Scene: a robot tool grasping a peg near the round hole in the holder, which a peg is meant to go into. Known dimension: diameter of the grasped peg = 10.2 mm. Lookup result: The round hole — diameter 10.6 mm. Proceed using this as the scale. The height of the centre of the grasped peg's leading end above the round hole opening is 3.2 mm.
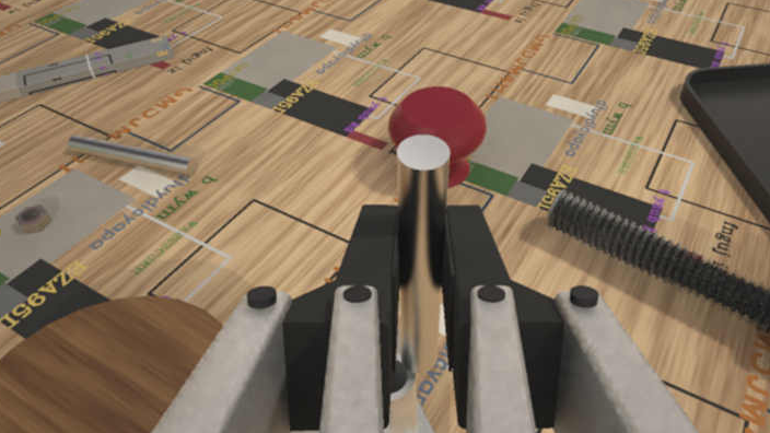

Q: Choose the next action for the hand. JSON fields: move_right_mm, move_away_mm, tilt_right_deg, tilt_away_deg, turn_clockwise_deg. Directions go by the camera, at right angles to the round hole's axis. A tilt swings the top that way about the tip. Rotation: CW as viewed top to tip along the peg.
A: {"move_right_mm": -8.7, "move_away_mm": -3.1, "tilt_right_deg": -2, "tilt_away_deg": 2, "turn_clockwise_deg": 0}
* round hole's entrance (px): (389, 375)
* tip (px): (419, 356)
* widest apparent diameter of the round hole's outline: 38 px
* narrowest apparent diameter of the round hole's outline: 34 px
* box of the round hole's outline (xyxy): [370, 359, 408, 393]
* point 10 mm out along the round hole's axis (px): (386, 356)
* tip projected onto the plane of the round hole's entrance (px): (419, 362)
